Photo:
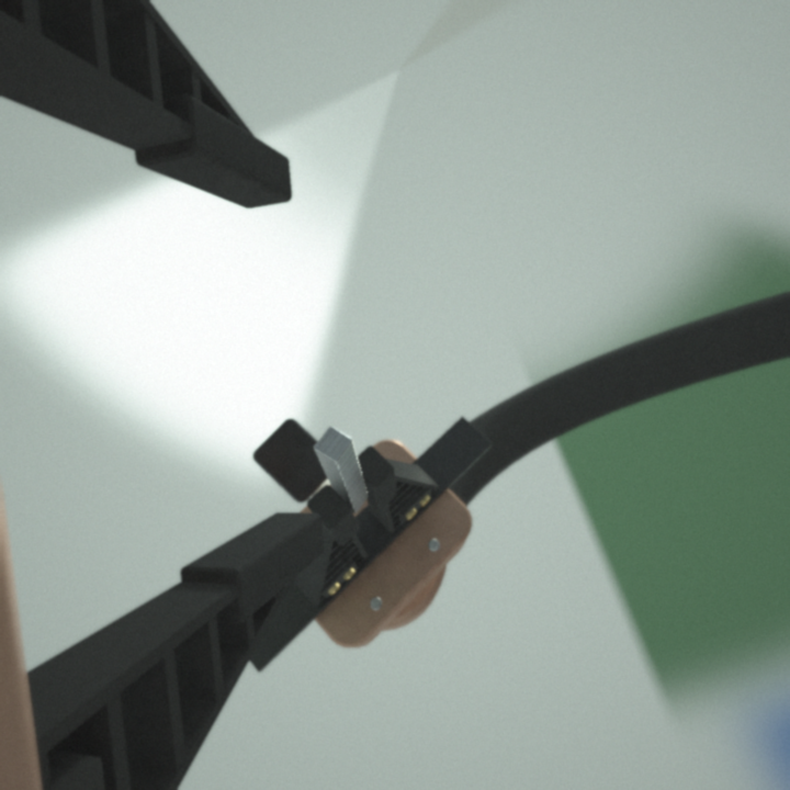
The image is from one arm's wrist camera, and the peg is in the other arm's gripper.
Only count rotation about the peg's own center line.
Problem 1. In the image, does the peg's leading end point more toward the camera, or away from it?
Toward

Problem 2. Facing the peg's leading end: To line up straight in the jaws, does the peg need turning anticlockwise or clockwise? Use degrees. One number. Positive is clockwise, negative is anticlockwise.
+12.8

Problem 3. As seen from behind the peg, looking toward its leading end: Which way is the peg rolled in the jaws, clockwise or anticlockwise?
Clockwise
